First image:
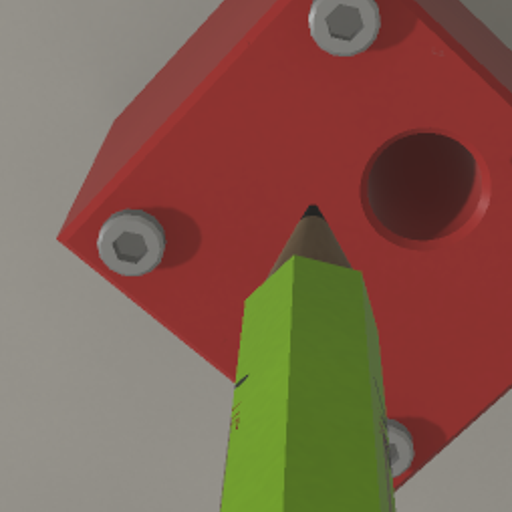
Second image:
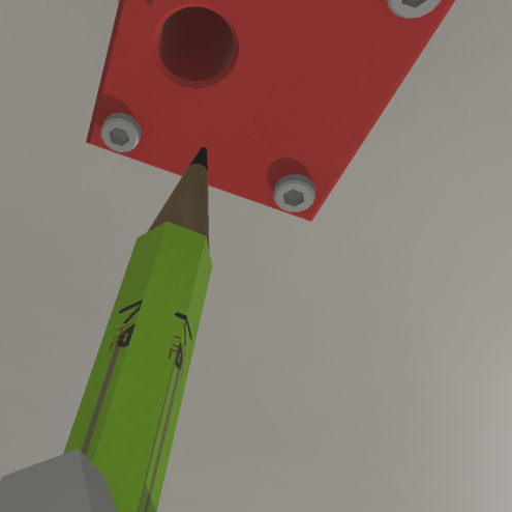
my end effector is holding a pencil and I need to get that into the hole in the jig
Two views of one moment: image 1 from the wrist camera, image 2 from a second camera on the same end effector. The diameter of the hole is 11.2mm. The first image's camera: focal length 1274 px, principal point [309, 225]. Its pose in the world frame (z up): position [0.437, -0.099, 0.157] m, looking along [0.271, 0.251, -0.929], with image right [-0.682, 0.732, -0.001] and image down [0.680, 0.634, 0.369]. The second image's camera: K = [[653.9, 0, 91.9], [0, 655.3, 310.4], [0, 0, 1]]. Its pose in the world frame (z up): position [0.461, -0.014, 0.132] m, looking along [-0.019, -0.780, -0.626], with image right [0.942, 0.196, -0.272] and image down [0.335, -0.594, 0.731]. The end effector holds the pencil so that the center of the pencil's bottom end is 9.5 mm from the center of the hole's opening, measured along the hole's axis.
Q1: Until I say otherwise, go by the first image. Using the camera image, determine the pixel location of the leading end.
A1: [313, 209]
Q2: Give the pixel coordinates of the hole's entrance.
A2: [425, 190]
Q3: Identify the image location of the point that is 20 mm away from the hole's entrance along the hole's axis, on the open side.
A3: [445, 273]
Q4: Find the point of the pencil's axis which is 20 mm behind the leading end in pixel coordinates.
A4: [312, 304]
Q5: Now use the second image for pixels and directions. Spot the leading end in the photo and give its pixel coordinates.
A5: [203, 149]
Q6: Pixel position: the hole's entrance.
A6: [194, 48]
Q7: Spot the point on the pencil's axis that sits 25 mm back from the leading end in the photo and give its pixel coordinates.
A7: [169, 268]
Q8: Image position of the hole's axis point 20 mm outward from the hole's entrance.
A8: [166, 124]
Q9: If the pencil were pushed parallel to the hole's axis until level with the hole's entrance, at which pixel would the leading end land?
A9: [213, 114]
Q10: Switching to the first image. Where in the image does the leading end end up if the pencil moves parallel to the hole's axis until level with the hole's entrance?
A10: [312, 174]
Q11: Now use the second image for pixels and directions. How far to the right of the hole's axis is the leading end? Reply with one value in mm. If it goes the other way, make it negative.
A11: 5.8
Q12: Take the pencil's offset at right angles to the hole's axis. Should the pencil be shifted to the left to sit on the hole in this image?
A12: Yes
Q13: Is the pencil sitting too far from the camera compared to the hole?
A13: Yes
